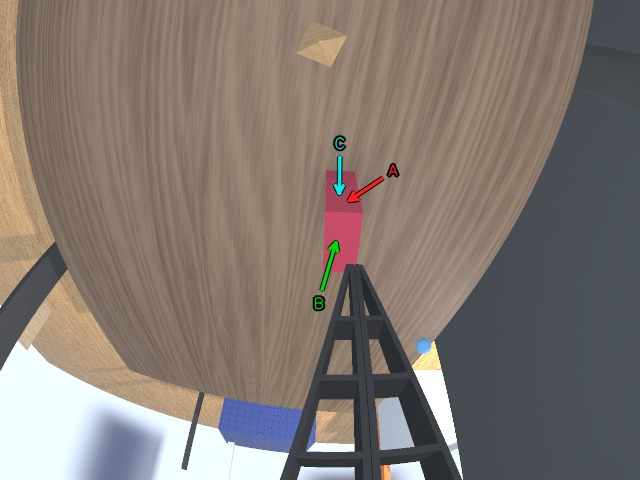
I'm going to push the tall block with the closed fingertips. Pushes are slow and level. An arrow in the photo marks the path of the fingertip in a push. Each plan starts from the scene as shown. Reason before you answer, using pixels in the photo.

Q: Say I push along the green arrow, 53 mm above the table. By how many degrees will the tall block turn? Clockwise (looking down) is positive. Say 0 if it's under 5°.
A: Center of mass: [340, 218]
Path: [322, 289] to [335, 242]
The line of the push goes through the center of mass.
That leaves almost no lever to turn it.
Answer: 0

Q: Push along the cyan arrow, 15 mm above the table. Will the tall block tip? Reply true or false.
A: Center of mass: [340, 218]
Path: [339, 157] to [339, 193]
The push is 15 mm up, and the edge of the base is 29 mm past the center of mass.
Tipping takes table friction over about 1.9, and most tables have less.
Answer: false
